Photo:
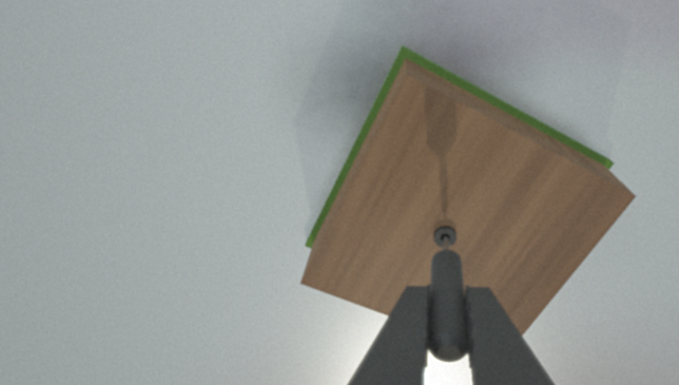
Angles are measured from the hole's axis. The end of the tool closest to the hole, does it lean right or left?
It leans right.
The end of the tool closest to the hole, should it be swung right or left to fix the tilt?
It should be swung left.
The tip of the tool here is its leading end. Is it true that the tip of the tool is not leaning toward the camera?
Yes
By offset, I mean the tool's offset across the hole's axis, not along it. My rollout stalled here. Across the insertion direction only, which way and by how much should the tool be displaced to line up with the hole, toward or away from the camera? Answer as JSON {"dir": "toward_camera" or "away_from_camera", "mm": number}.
{"dir": "away_from_camera", "mm": 1}
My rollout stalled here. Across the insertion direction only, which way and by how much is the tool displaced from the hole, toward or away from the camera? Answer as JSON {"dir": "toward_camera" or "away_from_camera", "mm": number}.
{"dir": "toward_camera", "mm": 1}
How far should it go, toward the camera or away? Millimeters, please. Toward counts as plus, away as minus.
-1 mm
